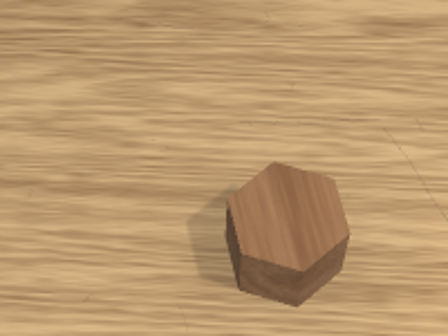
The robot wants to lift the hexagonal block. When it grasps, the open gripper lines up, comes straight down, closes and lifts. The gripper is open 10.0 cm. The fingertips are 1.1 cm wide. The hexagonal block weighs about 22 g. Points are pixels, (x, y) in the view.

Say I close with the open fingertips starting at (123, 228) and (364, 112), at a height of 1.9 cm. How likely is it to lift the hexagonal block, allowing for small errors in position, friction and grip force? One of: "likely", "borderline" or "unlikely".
unlikely
